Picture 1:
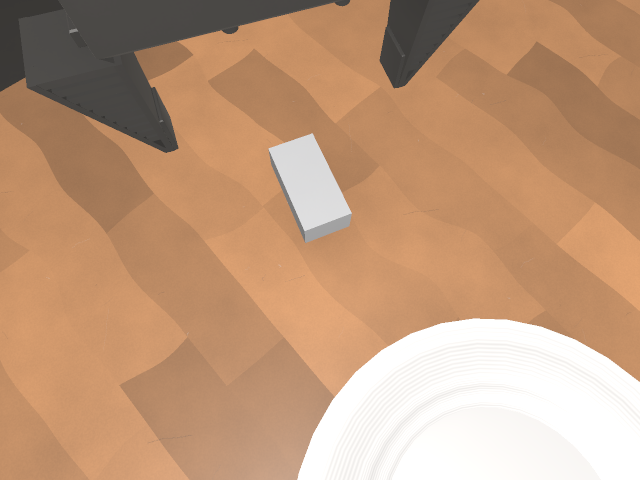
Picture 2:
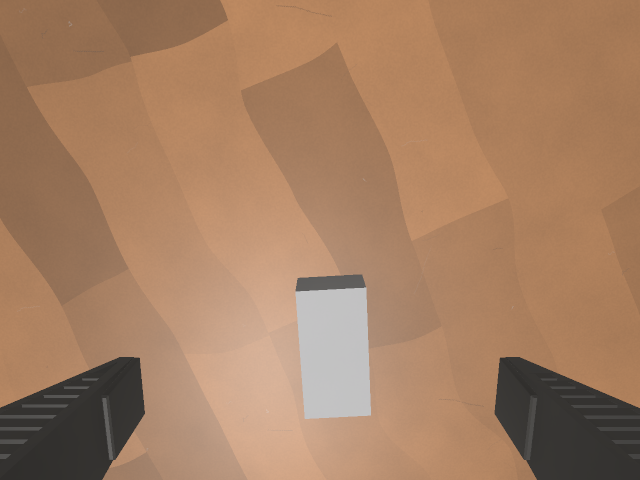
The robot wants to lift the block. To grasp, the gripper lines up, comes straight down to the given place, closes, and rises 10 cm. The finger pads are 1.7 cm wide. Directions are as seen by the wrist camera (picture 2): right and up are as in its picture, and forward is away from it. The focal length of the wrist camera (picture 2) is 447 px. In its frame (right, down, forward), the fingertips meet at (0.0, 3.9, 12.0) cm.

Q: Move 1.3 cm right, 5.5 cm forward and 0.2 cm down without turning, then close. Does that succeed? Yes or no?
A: Yes

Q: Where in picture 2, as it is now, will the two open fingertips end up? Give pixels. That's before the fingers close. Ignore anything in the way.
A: (232, 345) and (474, 346)

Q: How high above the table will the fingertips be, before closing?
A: 0.8 cm

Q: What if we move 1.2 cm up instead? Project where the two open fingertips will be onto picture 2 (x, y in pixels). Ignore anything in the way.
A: (142, 342) and (496, 342)

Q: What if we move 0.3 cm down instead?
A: (142, 395) and (496, 395)

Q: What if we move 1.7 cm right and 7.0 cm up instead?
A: (207, 125) and (560, 126)
